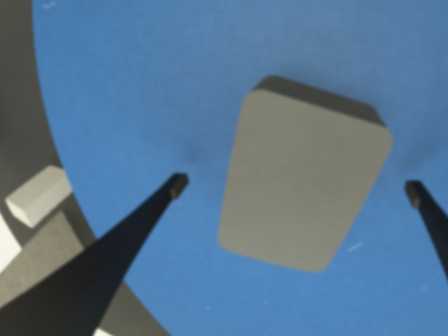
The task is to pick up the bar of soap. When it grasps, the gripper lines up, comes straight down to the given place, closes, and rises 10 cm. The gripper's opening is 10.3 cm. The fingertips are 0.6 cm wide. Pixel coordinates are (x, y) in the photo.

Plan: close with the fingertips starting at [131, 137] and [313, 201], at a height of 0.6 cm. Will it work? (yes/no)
no
